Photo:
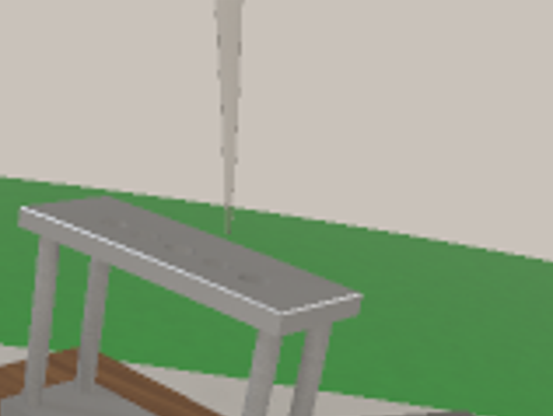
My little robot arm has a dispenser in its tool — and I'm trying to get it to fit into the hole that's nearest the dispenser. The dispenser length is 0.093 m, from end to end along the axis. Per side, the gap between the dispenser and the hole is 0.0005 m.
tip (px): [228, 233]
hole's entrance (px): [216, 263]
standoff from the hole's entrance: 6.5 mm
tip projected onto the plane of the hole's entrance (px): [223, 262]
